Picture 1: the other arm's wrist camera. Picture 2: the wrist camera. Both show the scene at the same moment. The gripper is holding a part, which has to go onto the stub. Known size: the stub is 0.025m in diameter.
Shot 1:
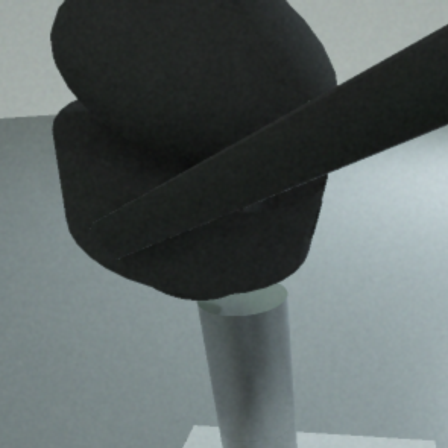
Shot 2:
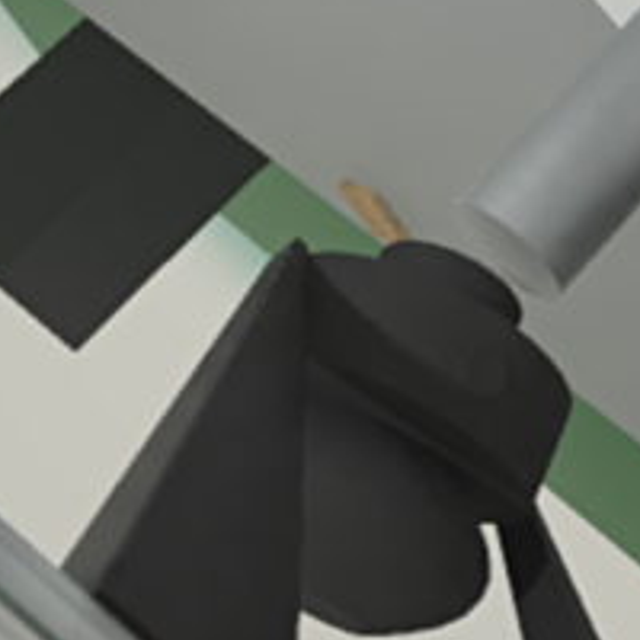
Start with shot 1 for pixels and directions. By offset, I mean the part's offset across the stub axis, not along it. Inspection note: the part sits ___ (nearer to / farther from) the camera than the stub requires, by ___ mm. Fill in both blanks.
Farther from, 3.7 mm
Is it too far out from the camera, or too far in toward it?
Too far out from the camera, 3.7 mm.
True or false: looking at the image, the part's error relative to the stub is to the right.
False
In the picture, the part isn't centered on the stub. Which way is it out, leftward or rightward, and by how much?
Leftward, 11.8 mm
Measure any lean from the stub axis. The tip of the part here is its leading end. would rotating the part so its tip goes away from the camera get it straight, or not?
no
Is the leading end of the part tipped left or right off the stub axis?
left
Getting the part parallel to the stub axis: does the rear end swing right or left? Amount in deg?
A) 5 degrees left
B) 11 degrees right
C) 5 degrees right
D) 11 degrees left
D
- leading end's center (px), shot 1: (193, 265)
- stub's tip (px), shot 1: (242, 295)
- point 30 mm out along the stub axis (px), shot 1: (229, 182)
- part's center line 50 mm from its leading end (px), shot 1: (205, 56)
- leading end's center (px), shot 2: (449, 286)
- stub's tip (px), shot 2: (504, 251)
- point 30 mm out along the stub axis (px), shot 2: (391, 373)
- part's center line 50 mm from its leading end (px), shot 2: (332, 527)
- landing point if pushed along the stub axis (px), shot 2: (479, 254)
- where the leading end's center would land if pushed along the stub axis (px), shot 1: (198, 295)
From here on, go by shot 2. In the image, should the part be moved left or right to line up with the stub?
Right
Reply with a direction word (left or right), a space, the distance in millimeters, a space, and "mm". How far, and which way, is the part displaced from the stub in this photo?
left 2.9 mm
